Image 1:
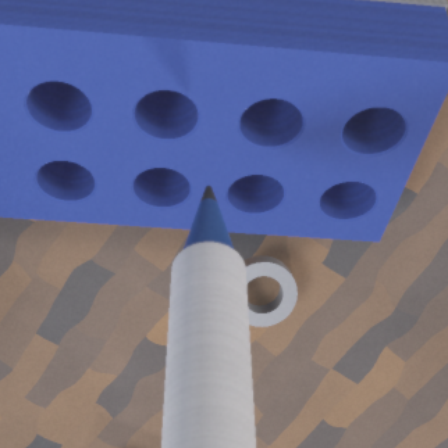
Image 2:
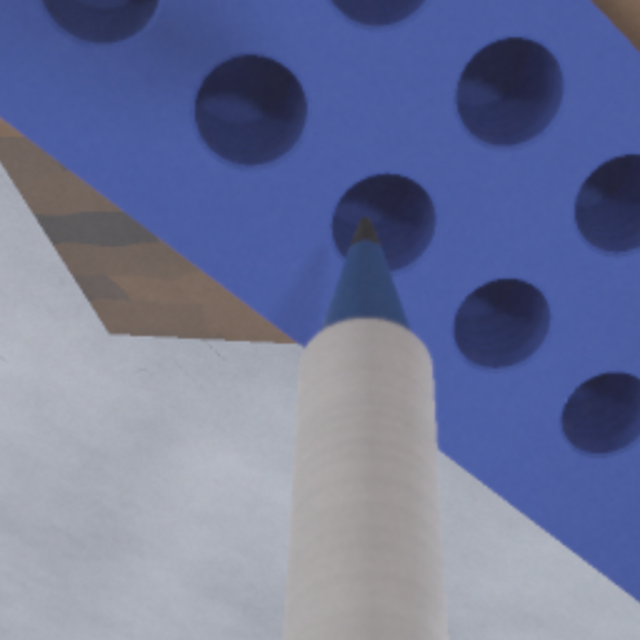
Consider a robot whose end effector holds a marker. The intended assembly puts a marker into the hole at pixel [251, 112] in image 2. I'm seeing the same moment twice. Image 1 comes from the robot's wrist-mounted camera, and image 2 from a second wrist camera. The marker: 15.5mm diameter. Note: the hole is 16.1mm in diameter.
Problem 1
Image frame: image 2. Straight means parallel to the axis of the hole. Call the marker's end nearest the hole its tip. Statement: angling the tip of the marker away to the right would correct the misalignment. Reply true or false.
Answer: false
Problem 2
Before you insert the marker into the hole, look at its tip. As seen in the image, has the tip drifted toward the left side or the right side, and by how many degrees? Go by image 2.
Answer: The right side, 11 degrees
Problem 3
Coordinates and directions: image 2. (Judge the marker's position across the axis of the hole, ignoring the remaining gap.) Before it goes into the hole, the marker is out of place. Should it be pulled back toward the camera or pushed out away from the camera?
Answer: Pulled back
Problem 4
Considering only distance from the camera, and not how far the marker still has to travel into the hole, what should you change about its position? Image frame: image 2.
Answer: Move it closer to the camera
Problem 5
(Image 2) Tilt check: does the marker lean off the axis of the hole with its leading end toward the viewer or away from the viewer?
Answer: toward
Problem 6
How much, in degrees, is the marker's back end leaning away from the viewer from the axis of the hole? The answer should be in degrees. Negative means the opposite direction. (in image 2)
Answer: +8
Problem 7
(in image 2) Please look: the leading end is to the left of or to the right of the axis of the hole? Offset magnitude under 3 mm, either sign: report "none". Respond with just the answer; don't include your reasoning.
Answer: right
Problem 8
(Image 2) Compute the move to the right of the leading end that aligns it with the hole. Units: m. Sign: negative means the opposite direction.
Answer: -0.010
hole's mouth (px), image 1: [271, 125]
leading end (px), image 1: [208, 188]
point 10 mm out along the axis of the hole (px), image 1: [273, 153]
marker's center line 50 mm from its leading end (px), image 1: [208, 332]
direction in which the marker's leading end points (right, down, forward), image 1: [0.00, -0.67, 0.74]
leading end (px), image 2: [365, 221]
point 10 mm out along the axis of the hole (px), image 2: [257, 135]
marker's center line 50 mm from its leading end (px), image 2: [365, 481]
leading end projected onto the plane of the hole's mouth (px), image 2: [343, 167]
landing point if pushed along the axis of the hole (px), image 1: [209, 128]
